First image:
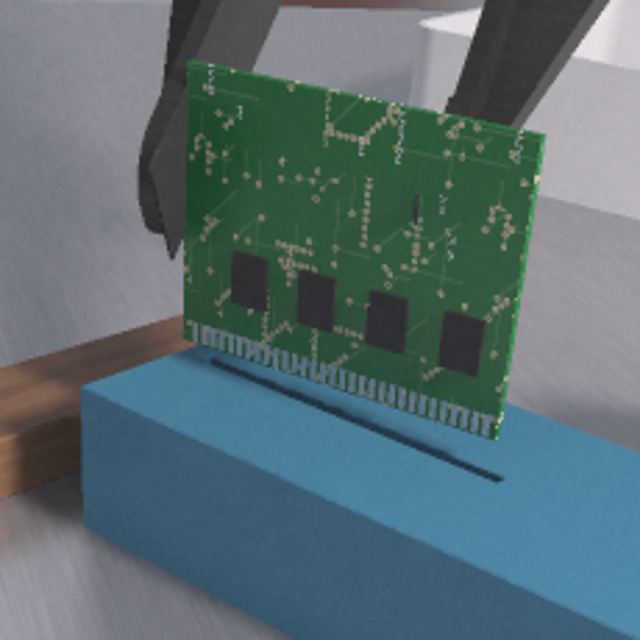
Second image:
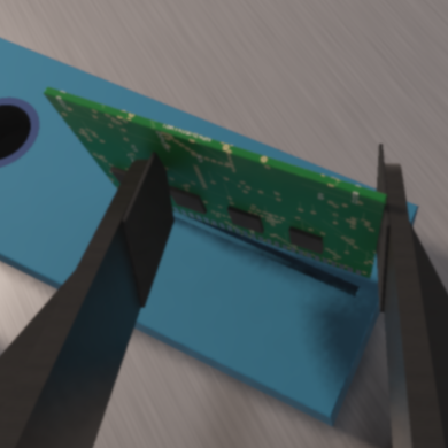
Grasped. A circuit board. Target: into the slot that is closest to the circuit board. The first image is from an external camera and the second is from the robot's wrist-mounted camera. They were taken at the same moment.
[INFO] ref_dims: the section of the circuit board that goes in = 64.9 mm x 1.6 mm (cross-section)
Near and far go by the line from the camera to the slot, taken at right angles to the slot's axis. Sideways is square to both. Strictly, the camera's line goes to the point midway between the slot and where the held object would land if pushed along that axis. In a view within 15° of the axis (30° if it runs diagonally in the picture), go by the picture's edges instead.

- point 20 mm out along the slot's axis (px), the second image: [220, 206]
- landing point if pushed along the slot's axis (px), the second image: [244, 238]
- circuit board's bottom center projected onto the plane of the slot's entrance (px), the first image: [329, 411]
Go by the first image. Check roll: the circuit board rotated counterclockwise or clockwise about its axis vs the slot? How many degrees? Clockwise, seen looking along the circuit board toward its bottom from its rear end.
5.1 degrees counterclockwise
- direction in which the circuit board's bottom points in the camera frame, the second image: [0.01, 0.46, 0.89]
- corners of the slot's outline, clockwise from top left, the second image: [125, 183], [358, 286], [354, 296], [120, 191]
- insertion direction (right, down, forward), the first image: [-0.08, 0.82, 0.57]
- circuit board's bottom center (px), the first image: [332, 386]
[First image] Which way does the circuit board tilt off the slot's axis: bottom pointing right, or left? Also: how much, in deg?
0.8 degrees right
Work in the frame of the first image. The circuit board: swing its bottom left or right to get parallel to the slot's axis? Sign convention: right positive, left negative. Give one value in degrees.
-0.8
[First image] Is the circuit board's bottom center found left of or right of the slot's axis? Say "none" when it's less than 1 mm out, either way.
left
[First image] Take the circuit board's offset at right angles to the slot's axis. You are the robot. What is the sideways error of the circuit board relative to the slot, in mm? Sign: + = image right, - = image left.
-2.5 mm
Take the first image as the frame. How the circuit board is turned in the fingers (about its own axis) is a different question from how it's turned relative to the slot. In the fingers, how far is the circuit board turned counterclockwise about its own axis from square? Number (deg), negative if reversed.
-18.2
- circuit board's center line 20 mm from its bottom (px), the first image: [340, 272]
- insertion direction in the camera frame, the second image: [0.03, 0.47, 0.88]
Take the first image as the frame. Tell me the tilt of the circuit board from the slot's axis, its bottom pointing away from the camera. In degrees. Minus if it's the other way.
-0.7
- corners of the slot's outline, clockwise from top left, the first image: [201, 360], [211, 356], [504, 476], [495, 481]
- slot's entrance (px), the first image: [343, 414]
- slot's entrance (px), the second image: [234, 236]
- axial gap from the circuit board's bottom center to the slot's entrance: 4.7 mm
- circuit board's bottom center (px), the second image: [241, 231]
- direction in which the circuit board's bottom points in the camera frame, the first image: [-0.06, 0.83, 0.56]
